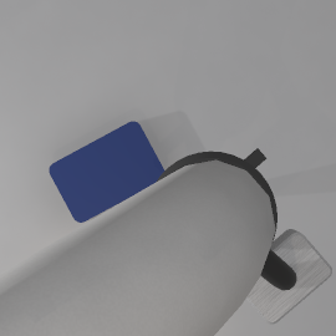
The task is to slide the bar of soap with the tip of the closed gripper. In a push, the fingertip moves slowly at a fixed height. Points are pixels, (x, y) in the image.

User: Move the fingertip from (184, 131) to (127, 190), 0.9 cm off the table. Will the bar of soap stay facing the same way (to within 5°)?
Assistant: No.
